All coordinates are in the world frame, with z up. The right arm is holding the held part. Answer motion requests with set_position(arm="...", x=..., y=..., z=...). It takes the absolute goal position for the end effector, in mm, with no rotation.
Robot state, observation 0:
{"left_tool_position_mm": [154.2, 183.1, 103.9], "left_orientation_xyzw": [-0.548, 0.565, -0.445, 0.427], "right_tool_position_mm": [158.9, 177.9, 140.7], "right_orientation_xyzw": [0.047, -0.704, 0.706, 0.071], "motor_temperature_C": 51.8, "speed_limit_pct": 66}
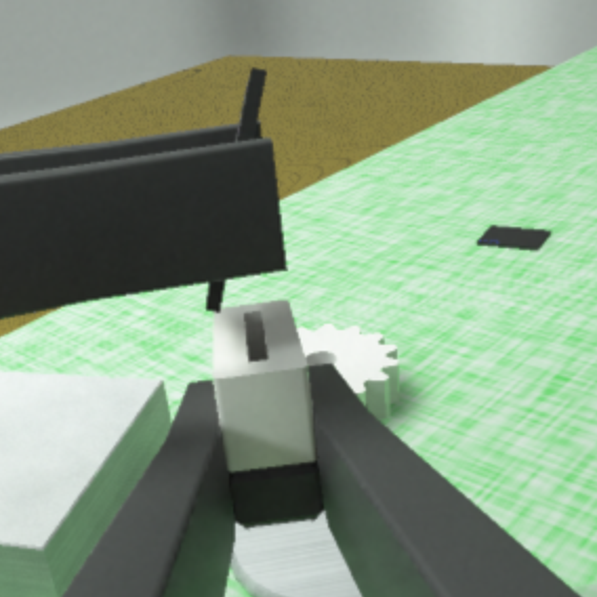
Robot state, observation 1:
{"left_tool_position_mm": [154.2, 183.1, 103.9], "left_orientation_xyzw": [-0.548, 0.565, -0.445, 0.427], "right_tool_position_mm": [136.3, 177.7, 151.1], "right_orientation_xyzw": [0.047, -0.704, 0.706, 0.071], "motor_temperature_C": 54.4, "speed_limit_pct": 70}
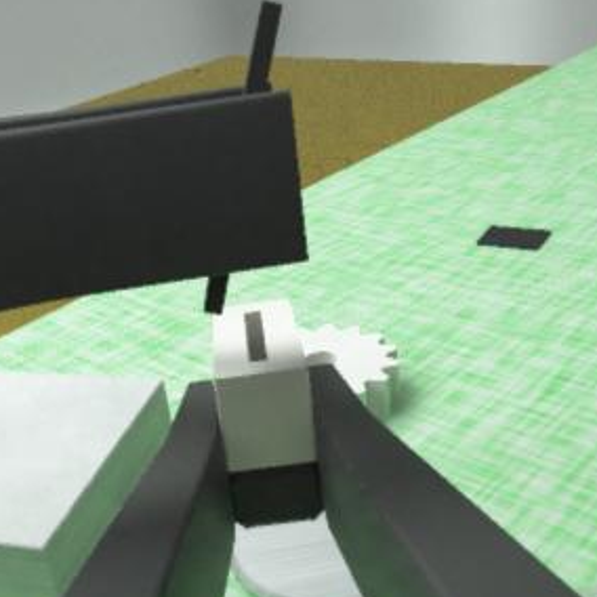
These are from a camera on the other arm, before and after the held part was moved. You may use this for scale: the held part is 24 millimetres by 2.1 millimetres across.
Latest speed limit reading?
70%

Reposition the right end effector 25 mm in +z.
set_position(arm="right", x=136.3, y=177.7, z=176.1)
